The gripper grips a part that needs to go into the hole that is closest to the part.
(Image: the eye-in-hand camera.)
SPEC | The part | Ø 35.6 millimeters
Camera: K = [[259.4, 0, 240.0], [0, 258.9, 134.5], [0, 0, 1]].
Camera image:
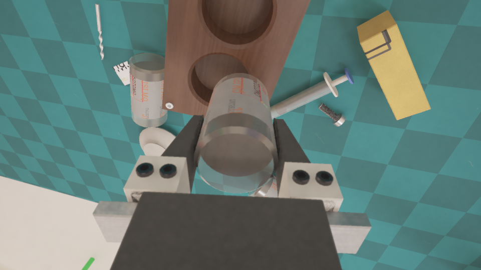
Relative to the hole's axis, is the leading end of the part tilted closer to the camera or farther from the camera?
farther
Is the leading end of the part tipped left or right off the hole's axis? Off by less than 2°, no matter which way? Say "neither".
neither
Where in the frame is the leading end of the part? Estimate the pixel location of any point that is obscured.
(240, 99)
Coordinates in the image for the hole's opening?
(220, 83)
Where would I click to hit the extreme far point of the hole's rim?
(218, 107)
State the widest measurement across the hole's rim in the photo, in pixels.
60 px
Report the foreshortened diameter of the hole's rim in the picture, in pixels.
51 px
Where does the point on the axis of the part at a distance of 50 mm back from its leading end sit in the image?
(237, 142)
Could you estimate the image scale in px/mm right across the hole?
1.5
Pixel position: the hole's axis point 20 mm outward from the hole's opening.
(217, 100)
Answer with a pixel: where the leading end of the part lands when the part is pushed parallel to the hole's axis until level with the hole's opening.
(240, 85)
